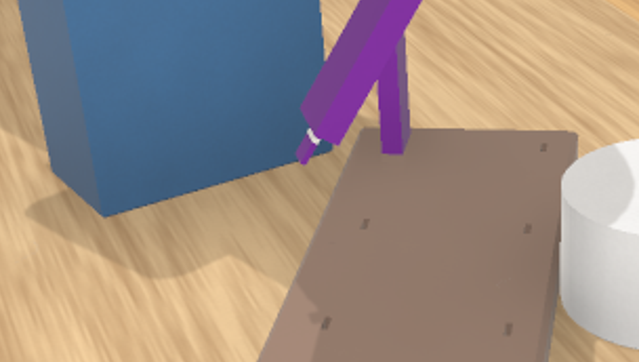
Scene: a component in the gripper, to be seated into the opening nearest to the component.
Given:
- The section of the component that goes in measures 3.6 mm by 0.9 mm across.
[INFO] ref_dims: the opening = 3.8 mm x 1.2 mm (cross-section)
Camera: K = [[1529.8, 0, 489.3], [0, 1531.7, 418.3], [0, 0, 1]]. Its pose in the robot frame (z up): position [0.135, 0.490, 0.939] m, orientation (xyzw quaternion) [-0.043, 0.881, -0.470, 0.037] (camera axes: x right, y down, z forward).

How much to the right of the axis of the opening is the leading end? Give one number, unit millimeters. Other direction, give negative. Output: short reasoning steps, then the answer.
Leading end at [300, 159], opening at [326, 323]
Gap along the axis ≈ 28.3 mm
Pushed straight in, it lands at [317, 325]
Its miss has a component of 9.3 px to the left
Scale that way ≈ 6.35 px/mm
Offset = 9.3 / 6.35 = 1.5 mm
Final answer: -1.5

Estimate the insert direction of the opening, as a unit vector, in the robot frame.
[0.00, 0.00, -1.00]

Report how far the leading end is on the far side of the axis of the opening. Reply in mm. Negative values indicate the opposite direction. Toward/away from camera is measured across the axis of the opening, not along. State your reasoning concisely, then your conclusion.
Leading end at [300, 159], opening at [326, 323]
Gap along the axis ≈ 28.3 mm
Pushed straight in, it lands at [317, 325]
Its miss has a component of 1.7 px nearer to the camera
Scale that way ≈ 3.16 px/mm
Offset = 1.7 / 3.16 = 0.5 mm
Final answer: -0.5

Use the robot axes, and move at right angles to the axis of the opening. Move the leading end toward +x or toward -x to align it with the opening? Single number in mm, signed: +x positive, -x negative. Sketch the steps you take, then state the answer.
Move to the right ≈ 1.5 mm, along [-0.97, -0.25, 0.00]
Move further from the camera ≈ 0.5 mm, along [0.25, -0.97, 0.00]
x: 1.5 × -0.97 + 0.5 × 0.25 = -1.3 mm
Final answer: -1.3

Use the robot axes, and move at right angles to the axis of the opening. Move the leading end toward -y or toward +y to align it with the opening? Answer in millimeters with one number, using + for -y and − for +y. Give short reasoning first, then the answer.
Move to the right ≈ 1.5 mm, along [-0.97, -0.25, 0.00]
Move further from the camera ≈ 0.5 mm, along [0.25, -0.97, 0.00]
y: 1.5 × -0.25 + 0.5 × -0.97 = -0.9 mm
Final answer: 0.9

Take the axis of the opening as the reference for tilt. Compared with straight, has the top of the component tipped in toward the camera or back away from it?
It has tipped 4 degrees back away from the camera.

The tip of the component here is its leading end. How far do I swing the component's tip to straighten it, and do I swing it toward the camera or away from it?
4°, away from the camera
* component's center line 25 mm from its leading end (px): [383, 12]
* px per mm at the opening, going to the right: 6.3
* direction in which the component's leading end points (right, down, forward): [-0.52, 0.78, 0.35]
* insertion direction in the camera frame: [0.03, 0.83, 0.56]
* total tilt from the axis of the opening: 34°
